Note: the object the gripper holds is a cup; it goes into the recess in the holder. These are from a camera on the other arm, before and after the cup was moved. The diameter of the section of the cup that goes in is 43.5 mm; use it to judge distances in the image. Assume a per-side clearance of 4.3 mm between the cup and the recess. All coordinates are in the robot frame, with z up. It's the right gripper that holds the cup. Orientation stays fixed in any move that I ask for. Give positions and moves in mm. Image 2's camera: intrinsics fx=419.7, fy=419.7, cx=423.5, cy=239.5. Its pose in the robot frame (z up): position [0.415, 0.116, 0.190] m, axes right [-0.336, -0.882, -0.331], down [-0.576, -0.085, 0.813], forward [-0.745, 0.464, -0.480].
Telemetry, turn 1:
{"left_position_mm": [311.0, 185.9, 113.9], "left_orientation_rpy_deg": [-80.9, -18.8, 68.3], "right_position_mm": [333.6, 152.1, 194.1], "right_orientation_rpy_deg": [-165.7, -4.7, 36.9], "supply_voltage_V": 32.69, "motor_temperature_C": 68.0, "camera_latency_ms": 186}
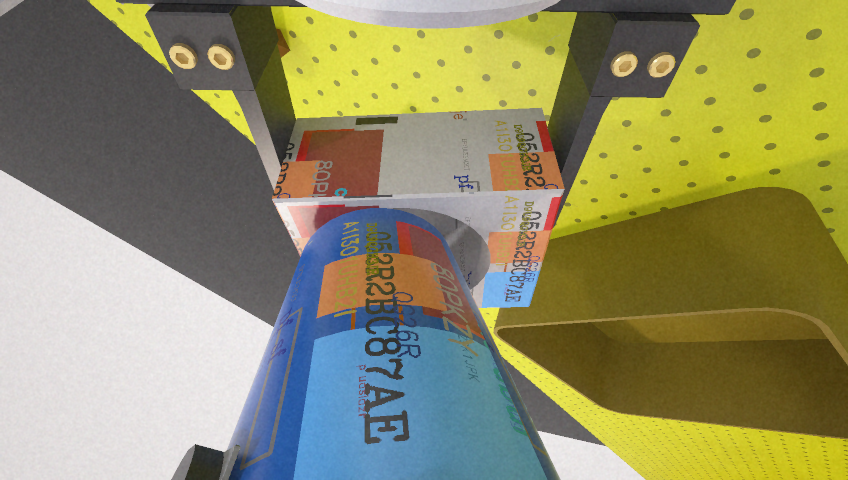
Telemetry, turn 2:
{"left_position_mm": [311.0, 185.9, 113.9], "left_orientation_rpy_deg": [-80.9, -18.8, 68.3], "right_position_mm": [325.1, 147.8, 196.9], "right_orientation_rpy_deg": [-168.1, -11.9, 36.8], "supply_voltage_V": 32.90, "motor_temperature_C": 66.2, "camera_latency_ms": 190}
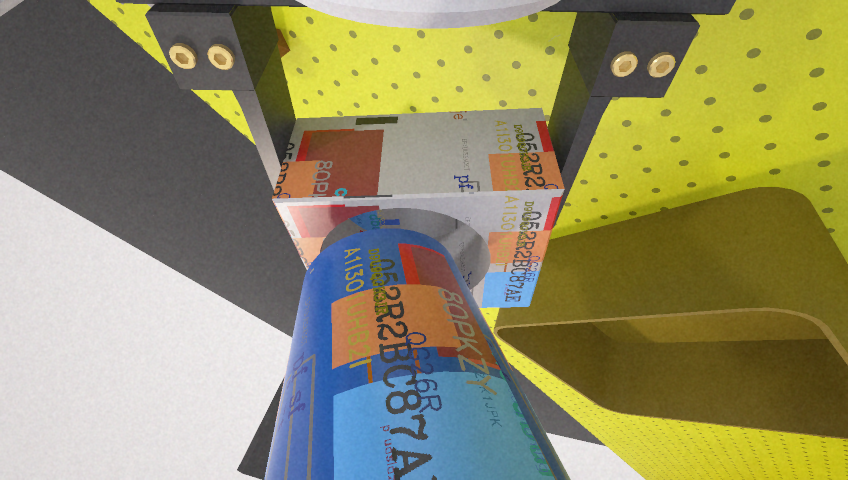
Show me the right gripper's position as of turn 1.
[333.6, 152.1, 194.1]
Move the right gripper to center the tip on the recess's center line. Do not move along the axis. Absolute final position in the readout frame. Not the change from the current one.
[319.3, 143.4, 195.3]
